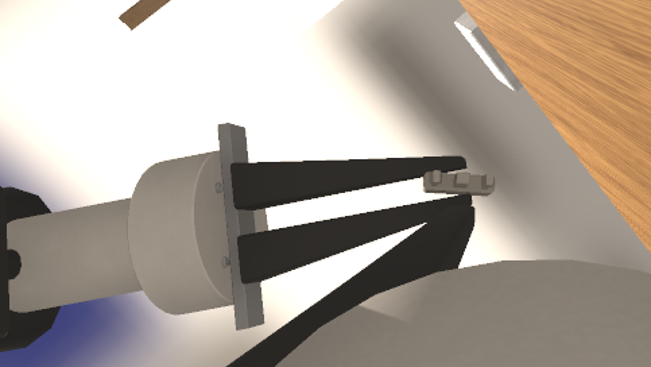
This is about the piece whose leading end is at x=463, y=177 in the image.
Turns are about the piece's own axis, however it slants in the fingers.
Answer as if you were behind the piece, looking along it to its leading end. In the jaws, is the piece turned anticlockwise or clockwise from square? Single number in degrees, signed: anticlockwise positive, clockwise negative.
13
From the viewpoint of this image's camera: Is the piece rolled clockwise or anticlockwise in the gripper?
clockwise
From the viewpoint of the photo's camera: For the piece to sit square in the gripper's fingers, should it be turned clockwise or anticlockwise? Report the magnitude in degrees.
13° anticlockwise
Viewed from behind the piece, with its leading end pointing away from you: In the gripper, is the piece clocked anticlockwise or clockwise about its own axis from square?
anticlockwise
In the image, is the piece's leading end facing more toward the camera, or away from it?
toward
